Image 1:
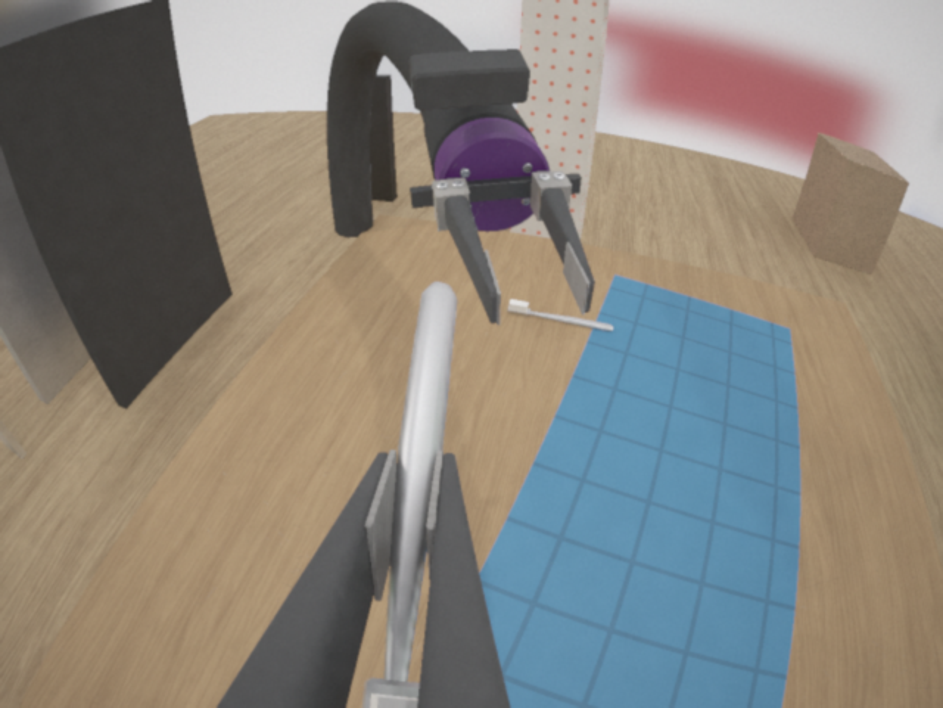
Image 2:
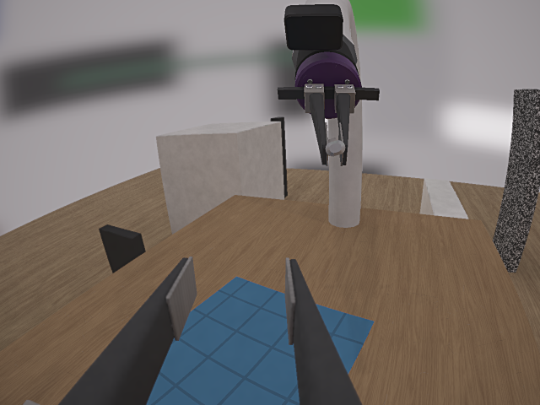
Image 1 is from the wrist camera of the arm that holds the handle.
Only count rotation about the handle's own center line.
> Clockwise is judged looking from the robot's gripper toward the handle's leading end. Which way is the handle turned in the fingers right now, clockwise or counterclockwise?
clockwise
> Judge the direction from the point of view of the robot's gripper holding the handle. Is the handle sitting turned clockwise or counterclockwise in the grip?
clockwise
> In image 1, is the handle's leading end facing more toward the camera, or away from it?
away
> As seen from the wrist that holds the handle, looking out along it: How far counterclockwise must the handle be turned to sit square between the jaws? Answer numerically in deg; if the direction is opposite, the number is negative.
18
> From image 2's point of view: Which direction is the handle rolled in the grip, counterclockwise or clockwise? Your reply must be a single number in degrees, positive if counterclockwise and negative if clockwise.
18
